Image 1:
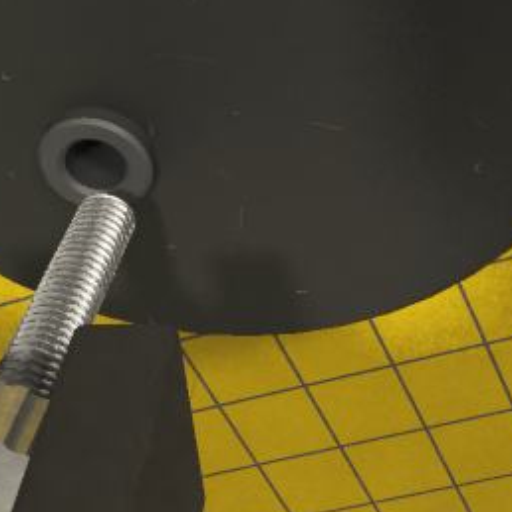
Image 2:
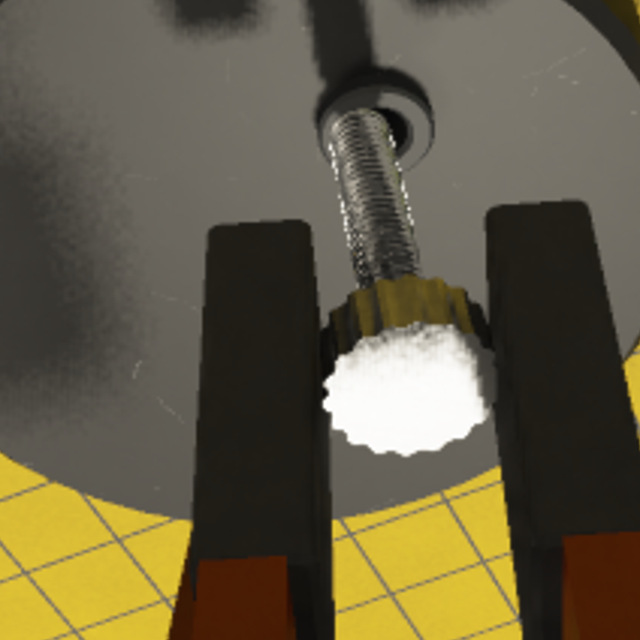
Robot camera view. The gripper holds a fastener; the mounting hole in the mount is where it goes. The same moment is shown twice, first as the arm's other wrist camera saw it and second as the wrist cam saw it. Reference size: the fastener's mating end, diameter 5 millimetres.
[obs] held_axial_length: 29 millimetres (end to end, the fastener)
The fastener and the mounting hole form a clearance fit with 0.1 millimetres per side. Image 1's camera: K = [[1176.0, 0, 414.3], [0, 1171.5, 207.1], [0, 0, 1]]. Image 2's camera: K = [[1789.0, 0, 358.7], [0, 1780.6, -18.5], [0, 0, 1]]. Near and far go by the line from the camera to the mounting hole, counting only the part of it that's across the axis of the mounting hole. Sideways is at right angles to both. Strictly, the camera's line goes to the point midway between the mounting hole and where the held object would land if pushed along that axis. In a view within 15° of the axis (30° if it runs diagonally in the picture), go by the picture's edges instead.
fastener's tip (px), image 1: [108, 215]
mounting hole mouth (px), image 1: [94, 168]
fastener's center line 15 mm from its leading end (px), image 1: [49, 339]
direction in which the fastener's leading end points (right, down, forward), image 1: [0.09, -0.62, 0.78]
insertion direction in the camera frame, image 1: [0.04, -0.60, 0.80]
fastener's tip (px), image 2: [359, 132]
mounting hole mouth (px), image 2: [376, 136]
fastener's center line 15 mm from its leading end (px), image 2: [384, 251]
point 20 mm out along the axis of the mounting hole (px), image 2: [399, 301]
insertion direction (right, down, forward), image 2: [-0.07, -0.54, 0.84]
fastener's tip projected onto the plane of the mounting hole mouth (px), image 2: [356, 111]
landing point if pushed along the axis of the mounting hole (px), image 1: [116, 194]
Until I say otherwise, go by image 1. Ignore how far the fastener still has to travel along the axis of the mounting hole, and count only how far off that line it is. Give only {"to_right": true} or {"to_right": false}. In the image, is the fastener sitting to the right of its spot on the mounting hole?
{"to_right": true}
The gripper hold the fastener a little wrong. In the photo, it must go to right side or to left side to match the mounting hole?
Left side
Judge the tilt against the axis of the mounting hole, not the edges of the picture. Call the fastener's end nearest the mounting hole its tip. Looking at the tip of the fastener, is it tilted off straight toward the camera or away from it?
Toward
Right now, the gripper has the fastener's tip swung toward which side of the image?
Right
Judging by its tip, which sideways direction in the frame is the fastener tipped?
Right
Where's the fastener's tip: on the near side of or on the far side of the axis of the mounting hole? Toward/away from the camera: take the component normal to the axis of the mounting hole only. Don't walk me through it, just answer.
far side
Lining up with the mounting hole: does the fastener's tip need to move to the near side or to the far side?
near side
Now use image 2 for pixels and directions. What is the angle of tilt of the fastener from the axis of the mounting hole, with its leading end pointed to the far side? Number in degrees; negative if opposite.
1
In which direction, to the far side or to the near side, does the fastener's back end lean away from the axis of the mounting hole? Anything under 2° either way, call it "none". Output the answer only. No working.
none
